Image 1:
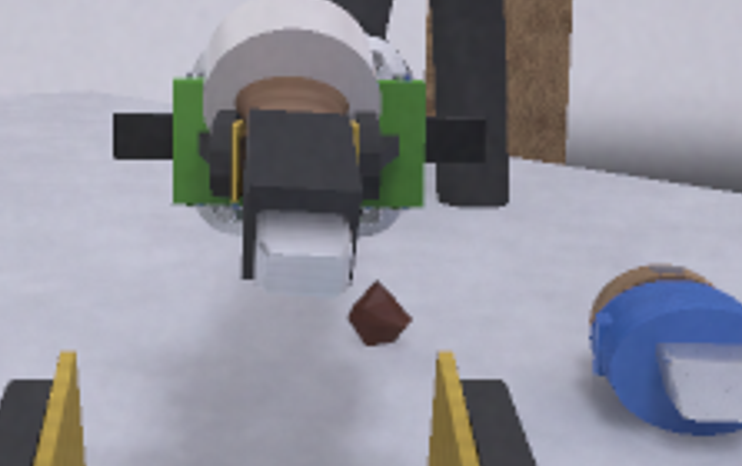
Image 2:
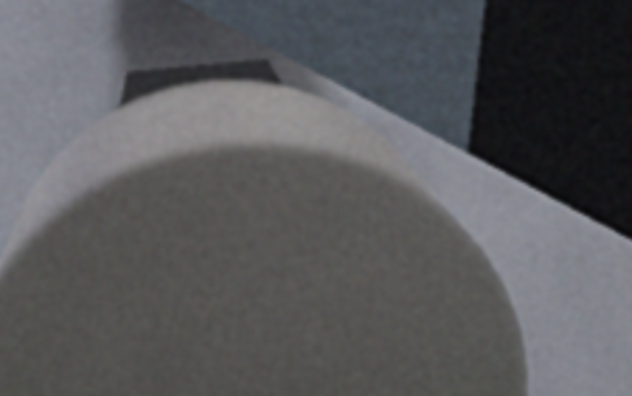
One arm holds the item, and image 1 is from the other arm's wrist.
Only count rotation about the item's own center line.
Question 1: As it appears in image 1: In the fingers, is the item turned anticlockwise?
no

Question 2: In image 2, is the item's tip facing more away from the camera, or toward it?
away
